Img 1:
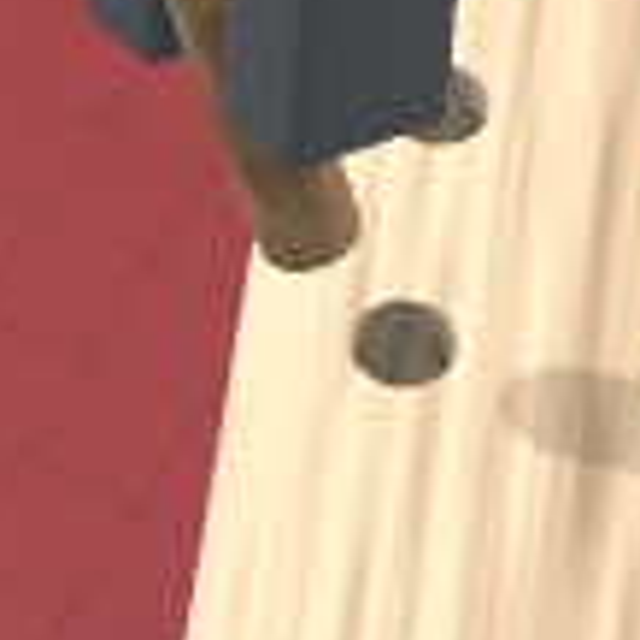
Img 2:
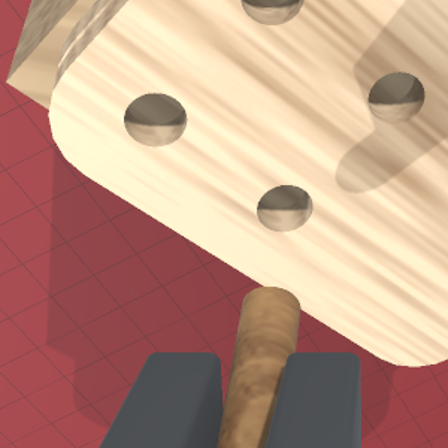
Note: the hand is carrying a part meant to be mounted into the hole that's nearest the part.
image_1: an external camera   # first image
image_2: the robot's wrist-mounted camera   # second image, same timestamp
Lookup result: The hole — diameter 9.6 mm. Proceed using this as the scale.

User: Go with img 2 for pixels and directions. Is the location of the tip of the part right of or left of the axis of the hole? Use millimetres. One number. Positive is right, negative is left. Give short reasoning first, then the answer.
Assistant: Tip at [271, 306], hole at [285, 208]
Gap along the axis ≈ 16.6 mm
Pushed straight in, it lands at [261, 244]
Its miss has a component of 29.2 px left
Scale that way ≈ 5.9 px/mm
Offset = 29.2 / 5.9 = 4.9 mm
Answer: -4.9

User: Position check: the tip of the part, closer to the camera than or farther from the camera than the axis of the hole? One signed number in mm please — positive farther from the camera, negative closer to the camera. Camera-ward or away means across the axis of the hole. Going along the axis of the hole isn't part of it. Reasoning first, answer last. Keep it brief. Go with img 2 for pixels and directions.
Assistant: Img 2: tip at [271, 306], hole at [285, 208]
Img 1: tip at [310, 231], hole at [403, 343]
Let g be the gap along the axis, d the offset away from img 2's camera, and s the offset to the right in img 2
s ≈ -5.0 mm
In img 2 it looks 14.6 mm out along the axis: 0.56 g + 0.83 d + 0.02 s = 14.6
In img 1 it looks 9.2 mm out along the axis: 0.6 g - 0.56 d - 0.57 s = 9.2
Solving: g = 16.6 mm, d = 6.5 mm
Answer: 6.5

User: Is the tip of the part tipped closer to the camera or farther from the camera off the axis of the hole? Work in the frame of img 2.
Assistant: Closer
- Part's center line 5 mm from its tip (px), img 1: [295, 191]
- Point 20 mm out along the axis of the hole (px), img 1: [406, 198]
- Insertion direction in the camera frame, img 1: [0.02, 0.62, 0.79]
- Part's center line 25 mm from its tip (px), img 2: [251, 444]
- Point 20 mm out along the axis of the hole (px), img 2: [300, 281]
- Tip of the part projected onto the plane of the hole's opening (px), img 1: [310, 351]
